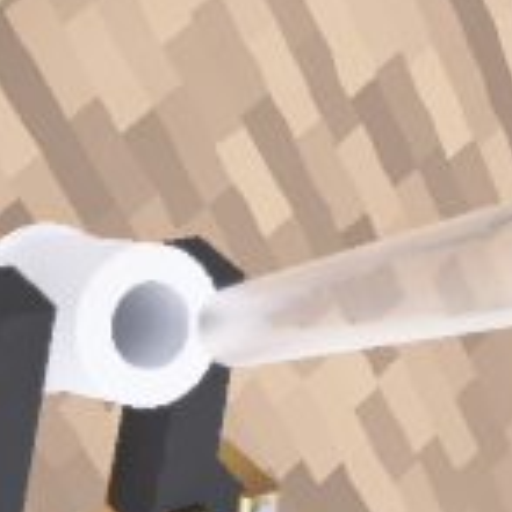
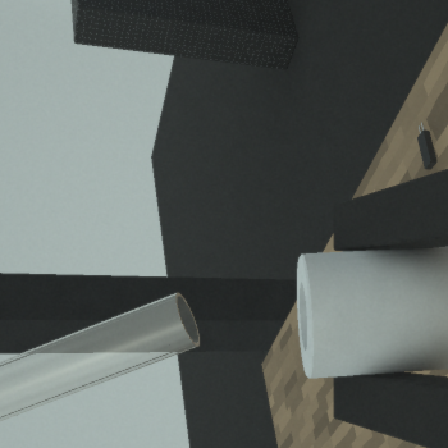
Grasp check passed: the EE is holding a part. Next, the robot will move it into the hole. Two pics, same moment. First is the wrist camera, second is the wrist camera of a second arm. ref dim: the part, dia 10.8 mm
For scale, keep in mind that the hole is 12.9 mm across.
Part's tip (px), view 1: x=235, y=326
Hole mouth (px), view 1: x=151, y=325
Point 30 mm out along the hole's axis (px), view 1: x=266, y=343
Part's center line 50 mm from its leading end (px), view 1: x=339, y=303
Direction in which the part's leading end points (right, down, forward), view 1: [-0.33, 0.09, 0.94]
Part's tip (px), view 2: x=187, y=319
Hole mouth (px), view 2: x=303, y=316
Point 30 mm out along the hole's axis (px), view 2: x=141, y=326
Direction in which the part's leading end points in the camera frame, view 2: [0.93, -0.35, -0.10]
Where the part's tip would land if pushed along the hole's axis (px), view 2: x=302, y=312
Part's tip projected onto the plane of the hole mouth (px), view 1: x=154, y=314
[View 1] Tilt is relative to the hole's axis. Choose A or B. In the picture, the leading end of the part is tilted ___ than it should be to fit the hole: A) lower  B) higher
A
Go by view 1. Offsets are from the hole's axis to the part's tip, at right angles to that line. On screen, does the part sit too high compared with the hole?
Yes
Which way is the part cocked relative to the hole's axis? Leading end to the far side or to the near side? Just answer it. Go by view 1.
Far side
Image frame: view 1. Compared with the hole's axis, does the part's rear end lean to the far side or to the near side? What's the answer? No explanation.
Near side
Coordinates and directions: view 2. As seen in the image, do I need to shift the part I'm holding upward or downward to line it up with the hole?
downward
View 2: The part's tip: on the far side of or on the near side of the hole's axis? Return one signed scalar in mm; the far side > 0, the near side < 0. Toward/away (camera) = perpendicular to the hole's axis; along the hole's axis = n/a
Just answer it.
1
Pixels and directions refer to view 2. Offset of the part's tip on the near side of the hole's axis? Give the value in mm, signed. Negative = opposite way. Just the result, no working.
-1
